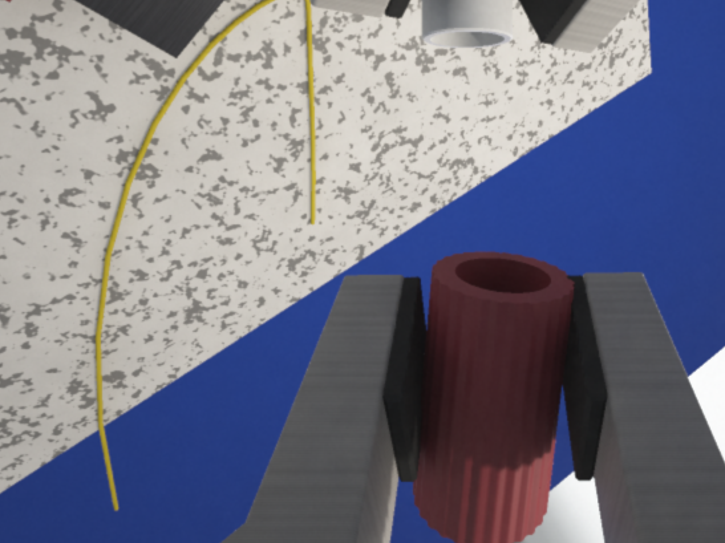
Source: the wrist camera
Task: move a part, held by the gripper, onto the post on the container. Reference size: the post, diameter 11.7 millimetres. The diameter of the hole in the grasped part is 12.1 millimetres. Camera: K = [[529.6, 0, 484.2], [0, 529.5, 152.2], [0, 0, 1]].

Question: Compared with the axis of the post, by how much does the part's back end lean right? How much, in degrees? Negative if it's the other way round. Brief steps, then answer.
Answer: Leading end at [502, 274]
20 mm back along its center line: [487, 421]
If it were straight, that would be at [505, 432]
The difference has a component of 17.0 px left
At about 7.81 px/mm, that's 17.0 / 7.81 = 2.2 mm
Its back end leans asin(2.2 / 20) = 6° that way, so its leading end points right
Answer: -6

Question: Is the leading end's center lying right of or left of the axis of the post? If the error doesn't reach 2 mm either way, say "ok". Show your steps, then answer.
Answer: Leading end at [502, 274], post at [467, 39]
Gap along the axis ≈ 29.9 mm
Pushed straight on, it lands at [499, 35]
Its miss has a component of 32.5 px right
Scale that way ≈ 7.87 px/mm
Offset = 32.5 / 7.87 = 4.1 mm
Answer: right

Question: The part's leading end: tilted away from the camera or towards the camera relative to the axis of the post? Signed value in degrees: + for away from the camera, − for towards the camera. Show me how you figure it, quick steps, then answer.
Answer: Leading end at [502, 274]
20 mm back along its center line: [487, 421]
If it were straight, that would be at [505, 432]
The difference has a component of 9.4 px away from the camera
At about 4.11 px/mm, that's 9.4 / 4.11 = 2.3 mm
Its back end leans asin(2.3 / 20) = 7° that way, so its leading end points towards the camera
Answer: -7

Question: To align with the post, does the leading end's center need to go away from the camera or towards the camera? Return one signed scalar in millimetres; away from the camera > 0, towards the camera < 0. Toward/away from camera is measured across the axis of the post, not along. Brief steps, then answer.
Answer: Leading end at [502, 274], post at [467, 39]
Gap along the axis ≈ 29.9 mm
Pushed straight on, it lands at [499, 35]
Its miss has a component of 3.5 px towards the camera
Scale that way ≈ 1.64 px/mm
Offset = 3.5 / 1.64 = 2.1 mm
Answer: 2.1
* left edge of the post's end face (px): [422, 40]
